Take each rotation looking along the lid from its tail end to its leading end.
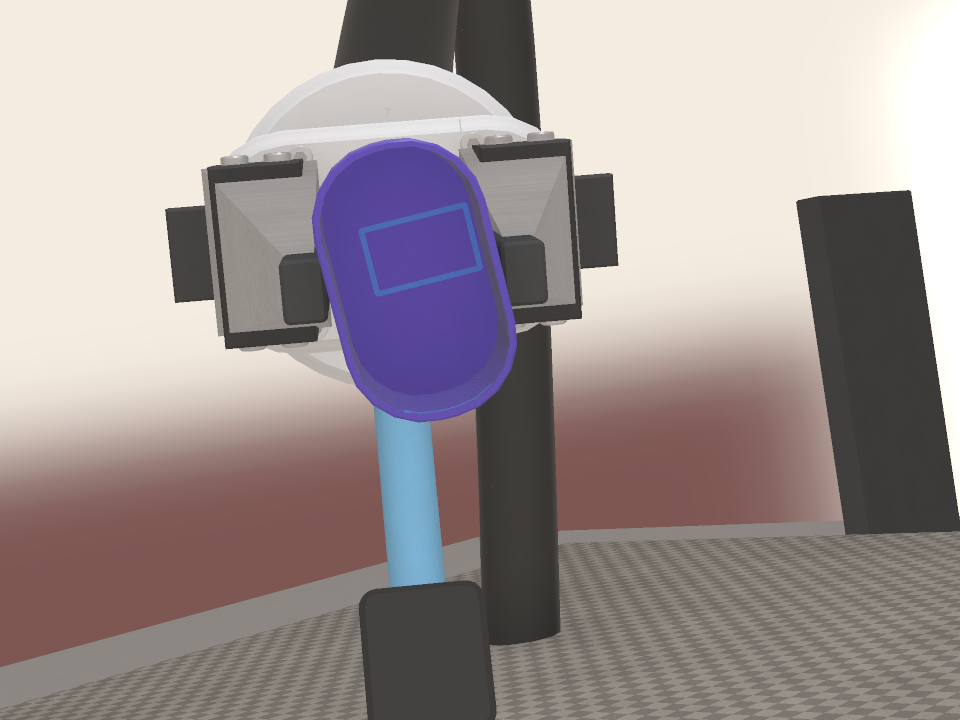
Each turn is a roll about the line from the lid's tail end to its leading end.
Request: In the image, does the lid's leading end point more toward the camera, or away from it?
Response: toward

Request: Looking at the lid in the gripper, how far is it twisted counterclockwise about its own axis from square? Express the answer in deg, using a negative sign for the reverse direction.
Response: -10

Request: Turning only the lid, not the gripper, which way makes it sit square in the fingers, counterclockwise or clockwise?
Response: counterclockwise
